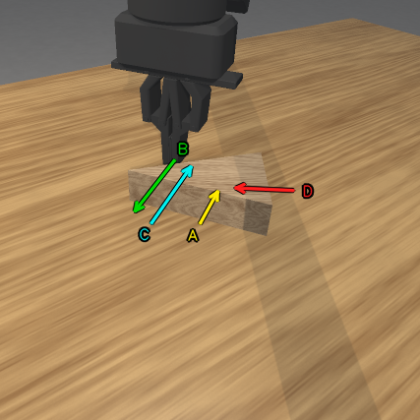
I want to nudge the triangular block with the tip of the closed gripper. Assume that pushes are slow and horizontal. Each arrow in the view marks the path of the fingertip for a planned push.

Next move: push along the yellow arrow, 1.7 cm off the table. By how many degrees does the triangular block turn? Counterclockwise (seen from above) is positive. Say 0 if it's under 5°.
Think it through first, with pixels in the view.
The push goes from (200, 223) to (217, 191).
In the view, it goes mostly up.
The center of mass is at (218, 189).
The push's line passes through the center of mass.
Pushing up, through the center of mass, slides it with almost no turn.
Answer: 0
